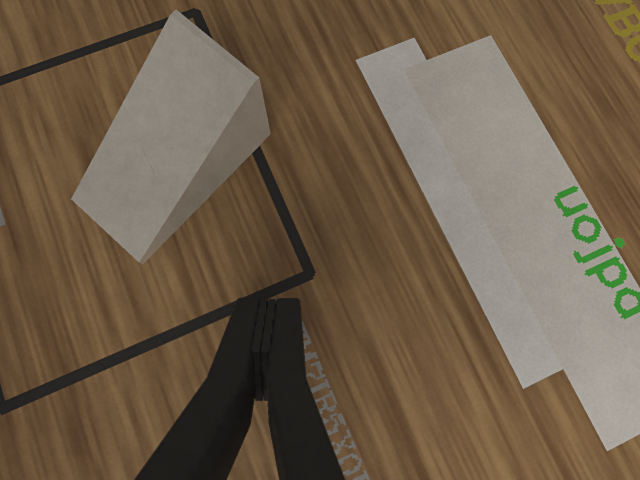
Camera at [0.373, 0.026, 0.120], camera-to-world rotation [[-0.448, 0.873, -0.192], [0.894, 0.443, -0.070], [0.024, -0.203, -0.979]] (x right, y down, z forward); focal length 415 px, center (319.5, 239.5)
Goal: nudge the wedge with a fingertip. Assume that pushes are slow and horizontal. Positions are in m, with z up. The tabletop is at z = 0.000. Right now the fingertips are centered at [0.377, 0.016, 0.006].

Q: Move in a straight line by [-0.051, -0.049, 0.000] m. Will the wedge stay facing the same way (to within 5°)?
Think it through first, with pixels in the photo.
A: The push goes from [269, 322] to [203, 95].
In the photo, it goes mostly up.
The center of mass is at [183, 134]. Projected to the push's height, it's at [188, 142].
The push's line passes right of the center of mass.
Pushing up, right of the center of mass, turns it counterclockwise.
Answer: No.
